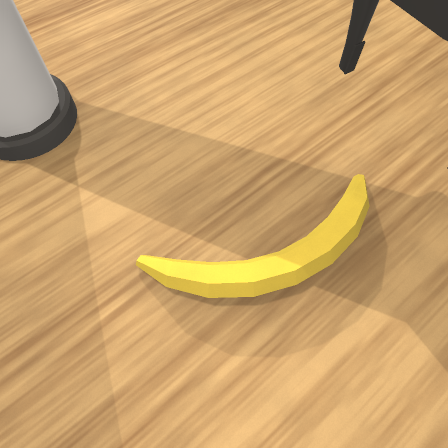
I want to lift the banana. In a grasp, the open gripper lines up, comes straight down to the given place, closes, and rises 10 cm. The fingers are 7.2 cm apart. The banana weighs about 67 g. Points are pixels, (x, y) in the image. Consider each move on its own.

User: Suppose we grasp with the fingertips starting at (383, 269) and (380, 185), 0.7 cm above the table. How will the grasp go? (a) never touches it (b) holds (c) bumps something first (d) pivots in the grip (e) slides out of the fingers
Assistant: a

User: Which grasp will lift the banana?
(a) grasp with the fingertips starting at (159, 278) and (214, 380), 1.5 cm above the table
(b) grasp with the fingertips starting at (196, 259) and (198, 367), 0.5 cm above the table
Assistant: (b)

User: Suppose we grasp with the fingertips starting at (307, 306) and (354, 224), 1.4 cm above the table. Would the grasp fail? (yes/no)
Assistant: yes
